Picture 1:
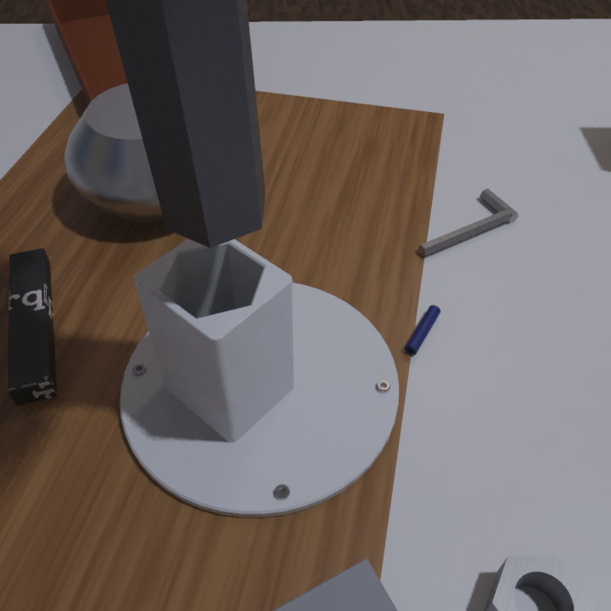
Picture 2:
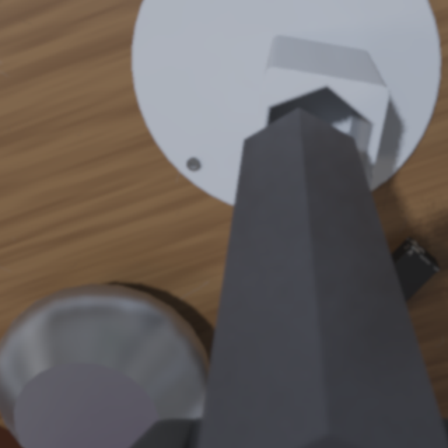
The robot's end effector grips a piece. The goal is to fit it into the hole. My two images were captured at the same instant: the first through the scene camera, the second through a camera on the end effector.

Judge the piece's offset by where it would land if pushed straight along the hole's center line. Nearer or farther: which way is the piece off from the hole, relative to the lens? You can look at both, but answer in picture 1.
Farther
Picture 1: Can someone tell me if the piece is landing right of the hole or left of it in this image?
It's landing right of it.
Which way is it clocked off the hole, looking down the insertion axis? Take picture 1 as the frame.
Counterclockwise
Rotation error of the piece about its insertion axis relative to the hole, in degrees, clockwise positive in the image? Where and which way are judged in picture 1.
-10
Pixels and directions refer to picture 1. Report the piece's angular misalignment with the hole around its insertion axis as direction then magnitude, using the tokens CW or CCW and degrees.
CCW 10
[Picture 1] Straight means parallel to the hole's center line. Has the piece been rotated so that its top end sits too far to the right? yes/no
no
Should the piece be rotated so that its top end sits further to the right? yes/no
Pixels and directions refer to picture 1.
yes
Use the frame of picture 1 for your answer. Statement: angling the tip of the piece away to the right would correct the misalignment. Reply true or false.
false
